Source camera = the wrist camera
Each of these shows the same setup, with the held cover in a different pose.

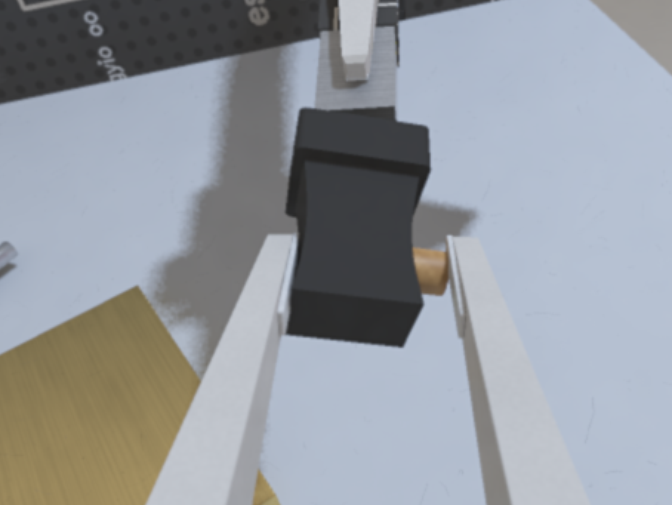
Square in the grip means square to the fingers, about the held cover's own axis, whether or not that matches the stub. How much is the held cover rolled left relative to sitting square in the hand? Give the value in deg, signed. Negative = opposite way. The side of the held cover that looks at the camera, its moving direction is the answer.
-11
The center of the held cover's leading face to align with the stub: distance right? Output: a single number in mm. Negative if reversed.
0.0
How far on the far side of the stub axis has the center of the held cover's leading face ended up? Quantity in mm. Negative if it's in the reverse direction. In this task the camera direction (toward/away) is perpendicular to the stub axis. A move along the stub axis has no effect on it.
0.2
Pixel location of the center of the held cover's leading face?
(356, 152)

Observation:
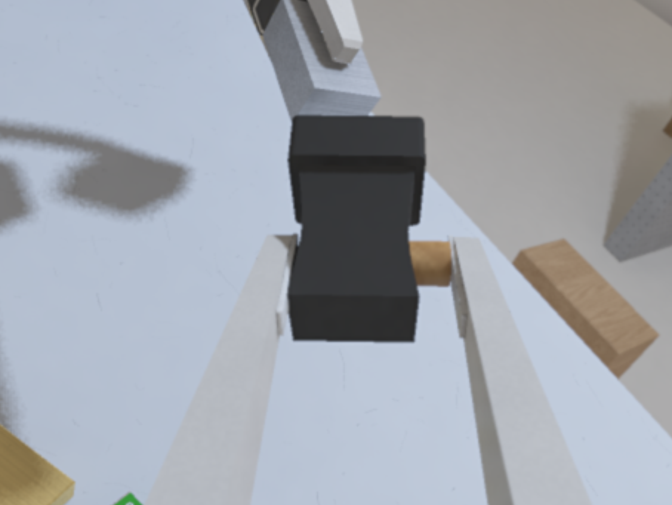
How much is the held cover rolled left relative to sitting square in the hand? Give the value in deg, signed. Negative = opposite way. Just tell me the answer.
0
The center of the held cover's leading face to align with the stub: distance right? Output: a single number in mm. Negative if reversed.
-1.4
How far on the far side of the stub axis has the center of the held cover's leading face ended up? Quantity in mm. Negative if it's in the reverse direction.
-1.6
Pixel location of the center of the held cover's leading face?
(358, 152)

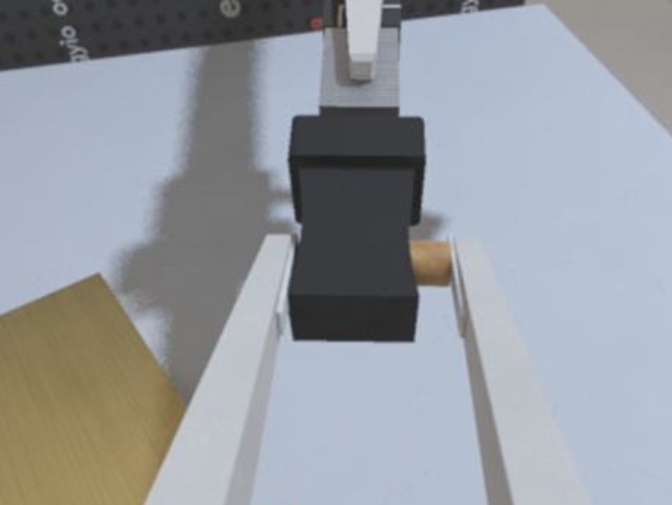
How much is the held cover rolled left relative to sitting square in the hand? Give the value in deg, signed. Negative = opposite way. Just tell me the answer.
0
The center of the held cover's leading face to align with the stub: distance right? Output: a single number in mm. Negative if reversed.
0.0
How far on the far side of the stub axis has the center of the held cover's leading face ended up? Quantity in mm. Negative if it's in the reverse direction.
0.0
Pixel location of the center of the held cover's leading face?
(358, 152)

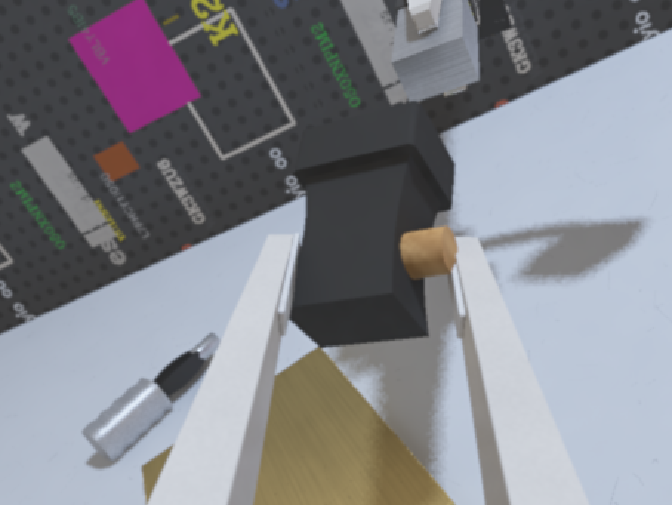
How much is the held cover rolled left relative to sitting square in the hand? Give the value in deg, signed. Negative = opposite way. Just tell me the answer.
27
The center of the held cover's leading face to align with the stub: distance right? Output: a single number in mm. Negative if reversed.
11.5
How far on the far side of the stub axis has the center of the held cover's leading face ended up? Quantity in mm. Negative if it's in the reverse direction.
4.7
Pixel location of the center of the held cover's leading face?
(379, 148)

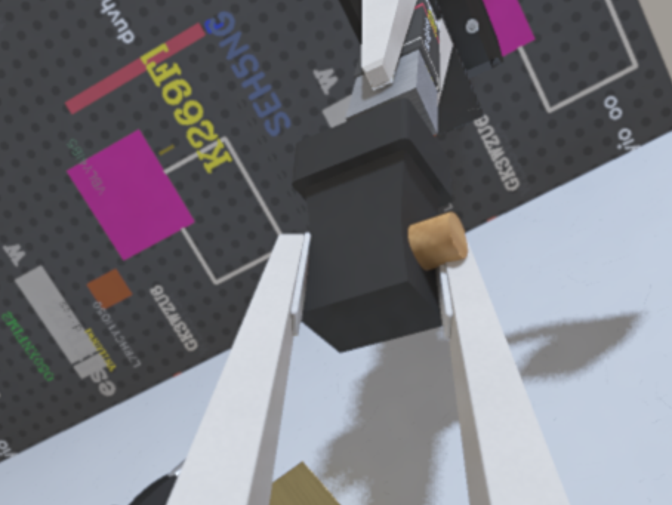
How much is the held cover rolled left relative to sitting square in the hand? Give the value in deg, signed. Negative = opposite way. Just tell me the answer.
30
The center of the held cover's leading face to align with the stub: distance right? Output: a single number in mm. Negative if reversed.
3.2
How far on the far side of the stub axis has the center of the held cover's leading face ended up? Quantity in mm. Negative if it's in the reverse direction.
2.3
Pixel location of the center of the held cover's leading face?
(373, 152)
